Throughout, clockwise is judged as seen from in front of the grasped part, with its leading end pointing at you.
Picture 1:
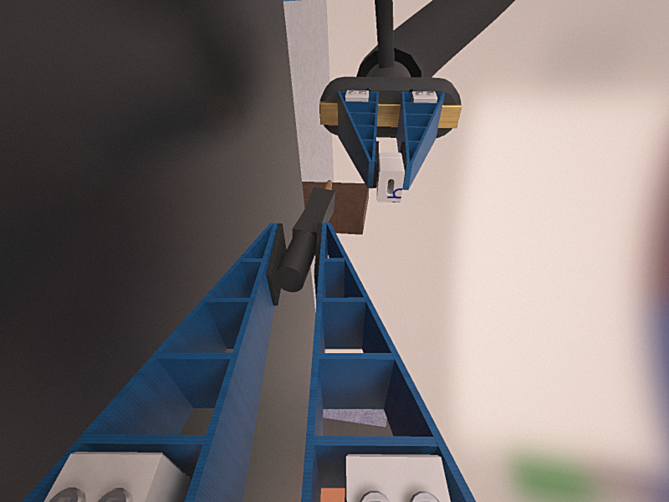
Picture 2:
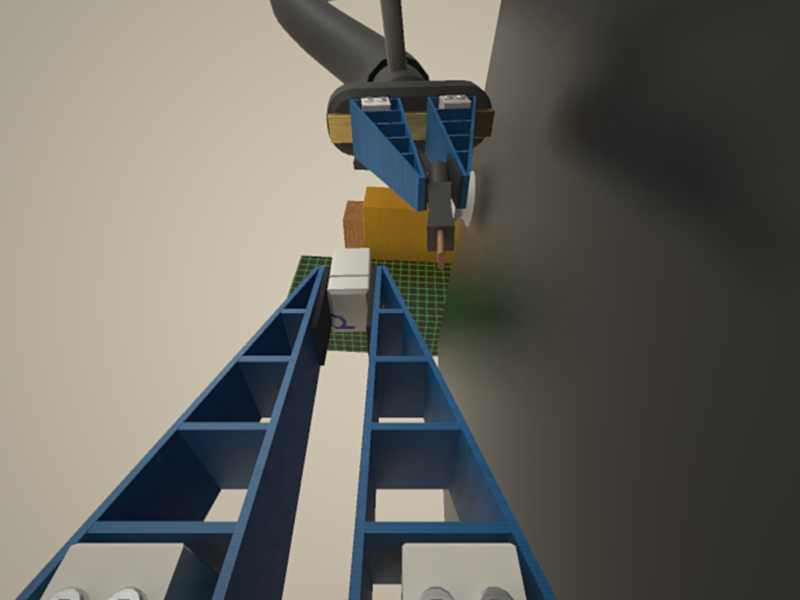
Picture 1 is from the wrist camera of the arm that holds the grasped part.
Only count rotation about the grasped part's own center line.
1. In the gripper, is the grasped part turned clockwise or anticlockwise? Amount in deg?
5 deg anticlockwise
